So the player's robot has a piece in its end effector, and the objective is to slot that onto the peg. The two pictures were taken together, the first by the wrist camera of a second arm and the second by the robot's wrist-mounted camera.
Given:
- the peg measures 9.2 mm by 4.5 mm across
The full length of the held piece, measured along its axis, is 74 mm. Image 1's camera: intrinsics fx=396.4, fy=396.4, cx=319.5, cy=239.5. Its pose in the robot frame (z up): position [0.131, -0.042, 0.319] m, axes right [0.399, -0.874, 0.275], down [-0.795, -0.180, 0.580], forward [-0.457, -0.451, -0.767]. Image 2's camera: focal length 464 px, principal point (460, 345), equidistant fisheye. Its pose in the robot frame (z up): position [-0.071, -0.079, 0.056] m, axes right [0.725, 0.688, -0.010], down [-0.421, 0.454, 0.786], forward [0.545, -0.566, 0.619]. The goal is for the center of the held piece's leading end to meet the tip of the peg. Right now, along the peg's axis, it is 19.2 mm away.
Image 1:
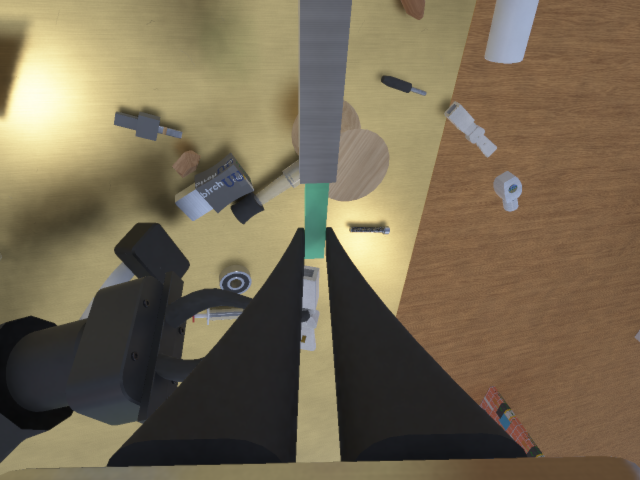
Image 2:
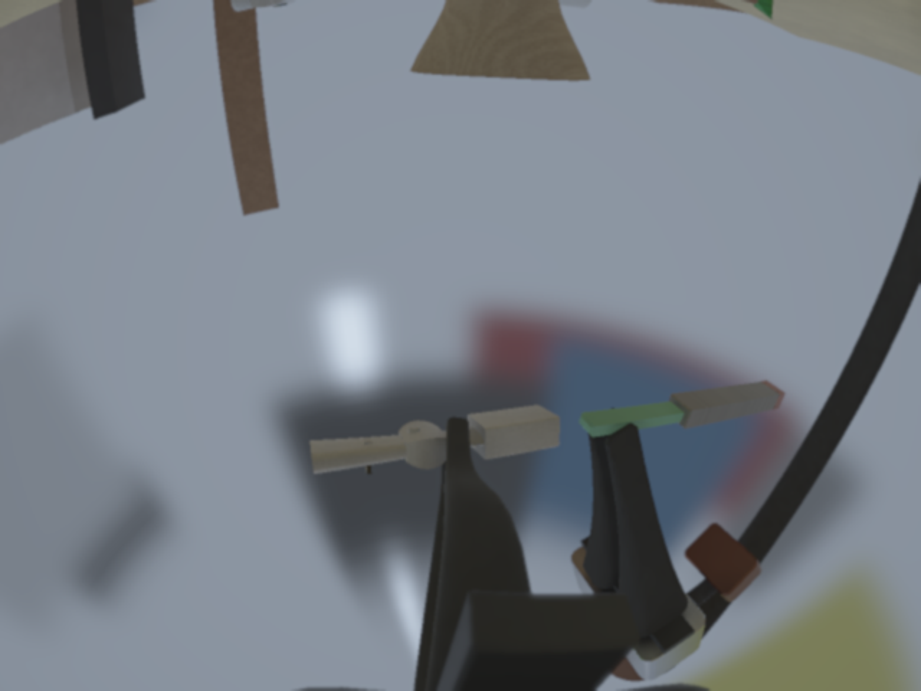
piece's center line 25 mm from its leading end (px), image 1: (304, 300)
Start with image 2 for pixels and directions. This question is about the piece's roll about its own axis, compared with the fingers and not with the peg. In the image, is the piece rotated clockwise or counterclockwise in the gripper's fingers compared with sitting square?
counterclockwise
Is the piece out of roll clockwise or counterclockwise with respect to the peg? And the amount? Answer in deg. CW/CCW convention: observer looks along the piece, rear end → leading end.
16.9 deg counterclockwise
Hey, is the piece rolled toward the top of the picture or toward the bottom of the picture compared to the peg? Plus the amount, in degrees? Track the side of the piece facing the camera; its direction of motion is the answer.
16.9 deg up
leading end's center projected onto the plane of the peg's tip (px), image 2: (595, 419)
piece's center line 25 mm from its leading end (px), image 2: (476, 436)
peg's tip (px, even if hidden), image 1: (313, 256)
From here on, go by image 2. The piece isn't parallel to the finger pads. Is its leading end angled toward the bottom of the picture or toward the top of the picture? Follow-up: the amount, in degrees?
4.8 deg up
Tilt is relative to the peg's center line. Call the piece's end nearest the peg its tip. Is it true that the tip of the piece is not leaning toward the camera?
No
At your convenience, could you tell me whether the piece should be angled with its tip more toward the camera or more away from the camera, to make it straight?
Away
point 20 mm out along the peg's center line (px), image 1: (312, 280)
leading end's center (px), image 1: (304, 272)
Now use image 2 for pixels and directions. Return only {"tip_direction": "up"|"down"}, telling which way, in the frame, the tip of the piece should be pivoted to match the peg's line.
{"tip_direction": "down"}
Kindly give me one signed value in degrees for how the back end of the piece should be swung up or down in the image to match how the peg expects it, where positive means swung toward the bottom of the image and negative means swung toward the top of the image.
-2.6°
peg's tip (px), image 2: (584, 424)
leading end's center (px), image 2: (548, 424)
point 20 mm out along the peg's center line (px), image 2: (536, 430)
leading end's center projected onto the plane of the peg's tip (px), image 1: (304, 248)
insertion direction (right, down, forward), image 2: [0.93, -0.02, 0.37]
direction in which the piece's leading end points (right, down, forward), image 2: [0.94, -0.07, 0.32]
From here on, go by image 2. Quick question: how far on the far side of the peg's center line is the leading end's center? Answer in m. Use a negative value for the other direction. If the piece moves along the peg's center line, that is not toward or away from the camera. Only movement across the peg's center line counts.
-0.0065
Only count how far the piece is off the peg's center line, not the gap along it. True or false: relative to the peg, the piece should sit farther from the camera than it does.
True
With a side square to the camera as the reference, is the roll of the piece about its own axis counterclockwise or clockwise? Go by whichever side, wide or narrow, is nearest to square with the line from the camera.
clockwise
